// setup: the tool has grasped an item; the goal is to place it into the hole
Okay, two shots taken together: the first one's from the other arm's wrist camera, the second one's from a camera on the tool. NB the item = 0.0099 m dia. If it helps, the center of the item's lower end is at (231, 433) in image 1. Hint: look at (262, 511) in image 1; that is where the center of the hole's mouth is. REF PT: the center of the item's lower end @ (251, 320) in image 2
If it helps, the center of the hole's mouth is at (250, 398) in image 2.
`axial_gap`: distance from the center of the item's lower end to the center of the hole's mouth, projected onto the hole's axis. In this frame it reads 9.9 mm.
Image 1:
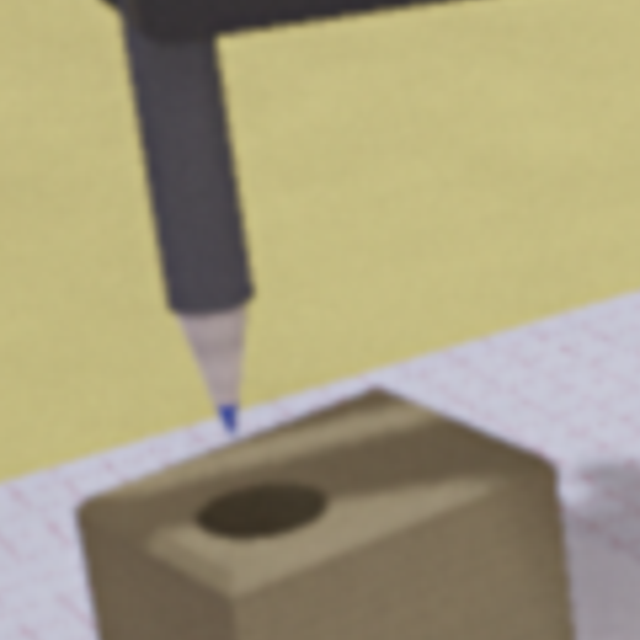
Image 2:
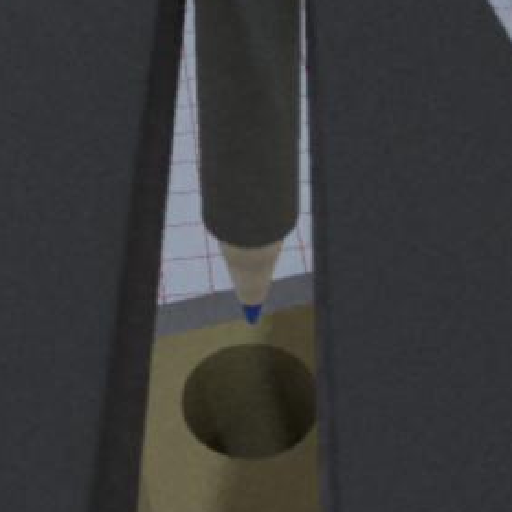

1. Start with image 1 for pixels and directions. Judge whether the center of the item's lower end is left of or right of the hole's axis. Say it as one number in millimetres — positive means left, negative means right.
+2.0
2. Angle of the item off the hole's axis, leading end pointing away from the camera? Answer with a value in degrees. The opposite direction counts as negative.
0
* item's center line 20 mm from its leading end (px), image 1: (205, 263)
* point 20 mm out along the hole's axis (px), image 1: (236, 345)
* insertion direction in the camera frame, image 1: [0.13, 0.89, 0.43]
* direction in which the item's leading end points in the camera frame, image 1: [0.13, 0.89, 0.43]
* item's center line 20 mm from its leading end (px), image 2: (250, 180)
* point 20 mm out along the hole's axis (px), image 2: (249, 267)
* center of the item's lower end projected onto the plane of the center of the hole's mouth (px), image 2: (252, 383)
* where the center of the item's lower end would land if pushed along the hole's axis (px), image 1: (244, 515)
